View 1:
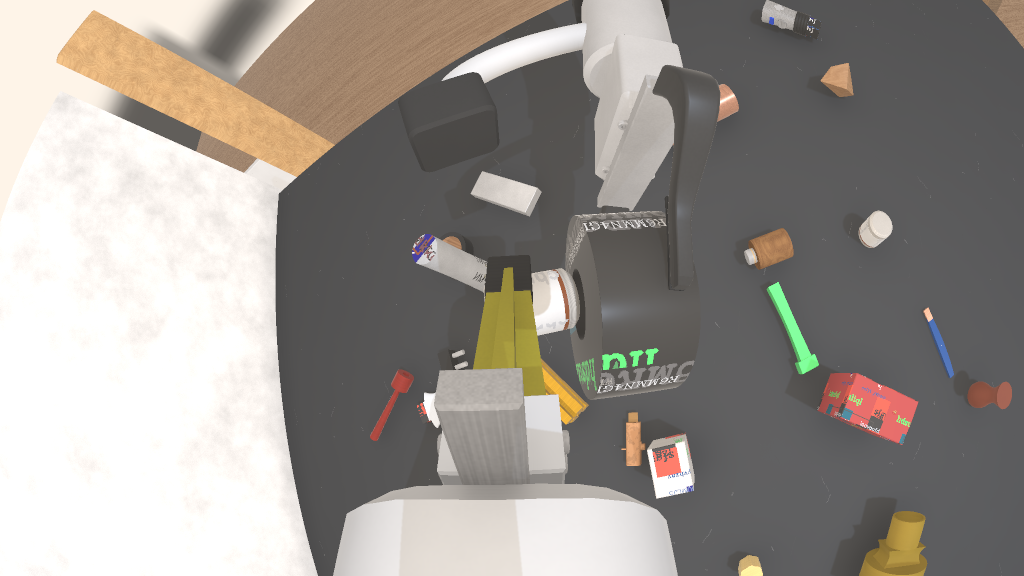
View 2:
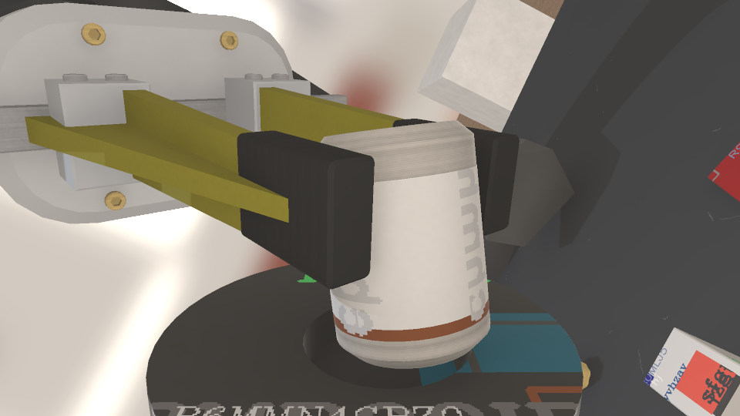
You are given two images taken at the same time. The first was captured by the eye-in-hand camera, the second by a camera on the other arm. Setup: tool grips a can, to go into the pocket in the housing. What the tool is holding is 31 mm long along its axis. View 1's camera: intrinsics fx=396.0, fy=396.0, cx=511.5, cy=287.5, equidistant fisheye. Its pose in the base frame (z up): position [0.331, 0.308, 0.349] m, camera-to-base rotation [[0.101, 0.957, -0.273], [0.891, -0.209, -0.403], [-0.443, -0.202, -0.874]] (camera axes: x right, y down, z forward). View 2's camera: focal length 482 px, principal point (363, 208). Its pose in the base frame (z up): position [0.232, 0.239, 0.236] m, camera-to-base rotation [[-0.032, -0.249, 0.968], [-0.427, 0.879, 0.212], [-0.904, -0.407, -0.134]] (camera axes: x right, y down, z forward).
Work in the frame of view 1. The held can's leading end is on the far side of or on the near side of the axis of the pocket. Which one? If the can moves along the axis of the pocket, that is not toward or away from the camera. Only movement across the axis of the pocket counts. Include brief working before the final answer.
View 1: leading end at (570, 297), pocket at (578, 304)
View 2: leading end at (413, 338), pocket at (386, 336)
Let g be the gap along the axis, d the offset away from view 1's camera, and s the offset downward in view 1
s ≈ -2.9 mm
In view 1 it looks 2.5 mm out along the axis: 0.99 g + 0.17 d = 2.5
In view 2 it looks 3.9 mm across the axis (right is positive): 0.99 d + 0.14 s = 3.9
Solving: g = 1.8 mm, d = 4.3 mm
So: far side
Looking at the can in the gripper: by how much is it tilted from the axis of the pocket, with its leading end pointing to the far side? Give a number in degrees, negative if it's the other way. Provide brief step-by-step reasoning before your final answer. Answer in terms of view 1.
If it were straight, the can would be seen about 81° from end-on
It's seen about 73° from end-on
Its back end leans 81 - 73 = 8° to the near side, so its leading end points to the far side
So: 8
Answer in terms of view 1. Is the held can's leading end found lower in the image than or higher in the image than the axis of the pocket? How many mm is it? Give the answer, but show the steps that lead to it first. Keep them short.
Leading end at (570, 297), pocket at (578, 304)
Gap along the axis ≈ 1.8 mm
Pushed straight in, it lands at (575, 296)
Its miss has a component of 7.8 px toward the top of the picture
Scale that way ≈ 2.74 px/mm
Offset = 7.8 / 2.74 = 2.8 mm
So: higher, 2.8 mm
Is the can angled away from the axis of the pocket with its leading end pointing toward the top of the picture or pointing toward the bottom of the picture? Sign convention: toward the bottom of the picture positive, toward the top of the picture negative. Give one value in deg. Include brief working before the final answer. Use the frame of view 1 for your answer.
Leading end at (570, 297)
10 mm back along its center line: (545, 302)
If it were straight, that would be at (544, 299)
The difference has a component of 2.9 px toward the bottom of the picture
At about 2.73 px/mm, that's 2.9 / 2.73 = 1.1 mm
Its back end leans asin(1.1 / 10) = 6° that way, so its leading end points toward the top of the picture
So: -6
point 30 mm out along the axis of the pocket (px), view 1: (495, 311)
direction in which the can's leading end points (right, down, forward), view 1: [0.97, -0.18, 0.15]
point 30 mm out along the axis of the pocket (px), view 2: (389, 145)
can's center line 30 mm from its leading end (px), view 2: (390, 135)
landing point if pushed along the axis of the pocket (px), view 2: (413, 349)
